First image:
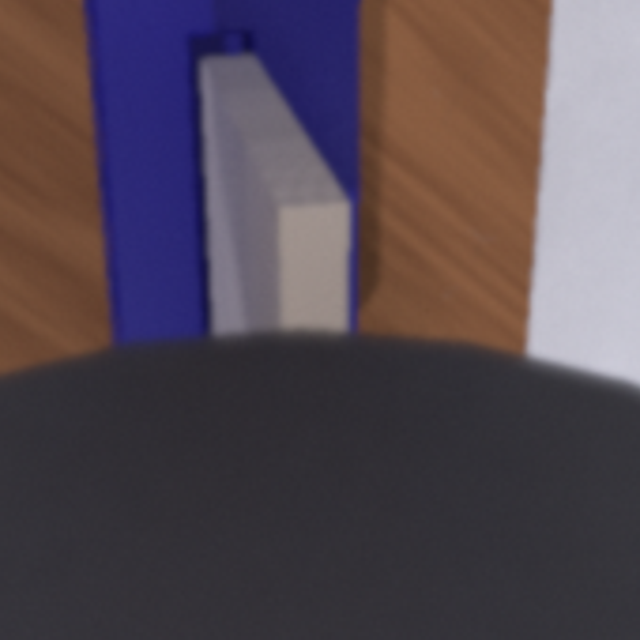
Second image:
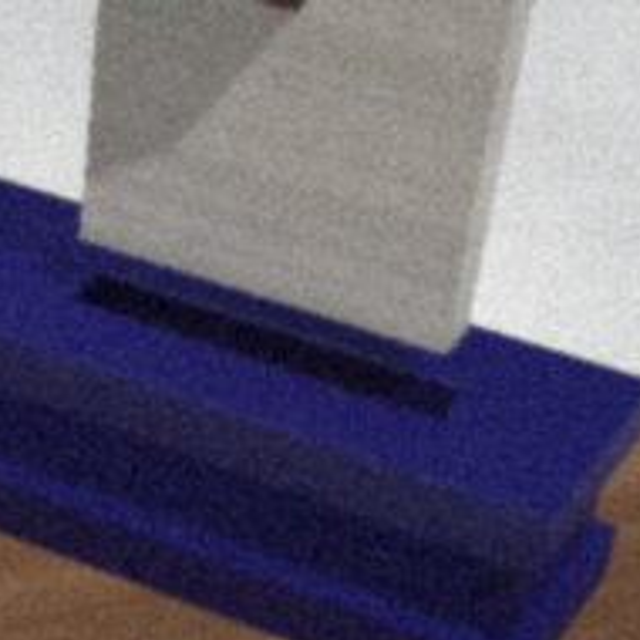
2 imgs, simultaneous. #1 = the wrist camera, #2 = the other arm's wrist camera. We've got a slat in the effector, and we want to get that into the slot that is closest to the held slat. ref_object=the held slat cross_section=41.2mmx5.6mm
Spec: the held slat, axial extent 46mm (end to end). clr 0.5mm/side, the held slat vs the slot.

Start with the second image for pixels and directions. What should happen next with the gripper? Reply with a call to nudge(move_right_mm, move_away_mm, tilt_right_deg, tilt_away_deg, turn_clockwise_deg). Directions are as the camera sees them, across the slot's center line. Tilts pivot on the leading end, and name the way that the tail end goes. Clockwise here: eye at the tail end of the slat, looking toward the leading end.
nudge(0.1, 0.3, 0, 0, 0)
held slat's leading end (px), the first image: (233, 237)
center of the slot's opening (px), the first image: (227, 216)
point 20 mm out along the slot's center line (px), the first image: (255, 282)
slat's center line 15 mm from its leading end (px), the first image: (255, 290)
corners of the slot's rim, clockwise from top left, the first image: (190, 36), (250, 33), (260, 373), (207, 378)
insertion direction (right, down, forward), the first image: [-0.19, -0.47, 0.86]
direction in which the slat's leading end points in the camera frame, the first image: [-0.19, -0.47, 0.86]
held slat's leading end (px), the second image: (268, 283)
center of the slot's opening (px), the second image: (262, 340)
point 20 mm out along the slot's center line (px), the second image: (286, 164)
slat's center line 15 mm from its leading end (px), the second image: (287, 148)
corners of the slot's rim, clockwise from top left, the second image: (70, 296), (100, 270), (464, 387), (437, 417)
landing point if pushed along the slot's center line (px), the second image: (260, 342)
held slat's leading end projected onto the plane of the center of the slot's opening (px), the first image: (224, 216)
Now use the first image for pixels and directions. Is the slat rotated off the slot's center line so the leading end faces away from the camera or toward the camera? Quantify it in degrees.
0°
